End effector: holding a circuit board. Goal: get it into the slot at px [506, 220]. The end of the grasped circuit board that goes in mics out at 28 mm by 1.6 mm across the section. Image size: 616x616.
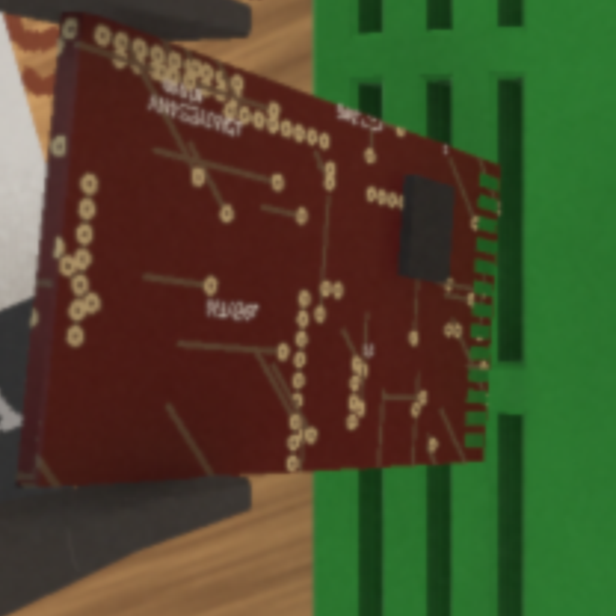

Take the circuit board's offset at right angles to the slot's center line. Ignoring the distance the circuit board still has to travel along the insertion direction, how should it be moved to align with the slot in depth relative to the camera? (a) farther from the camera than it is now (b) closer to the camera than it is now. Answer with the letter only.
a

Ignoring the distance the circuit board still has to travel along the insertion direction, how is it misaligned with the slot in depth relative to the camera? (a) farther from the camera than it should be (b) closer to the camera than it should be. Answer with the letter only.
b

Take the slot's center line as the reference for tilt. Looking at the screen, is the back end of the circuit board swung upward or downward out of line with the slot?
upward

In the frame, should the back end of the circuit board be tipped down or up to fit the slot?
down

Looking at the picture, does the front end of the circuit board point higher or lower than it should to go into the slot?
lower

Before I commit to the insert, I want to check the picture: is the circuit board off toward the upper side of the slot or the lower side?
It's off toward the lower side in the picture.
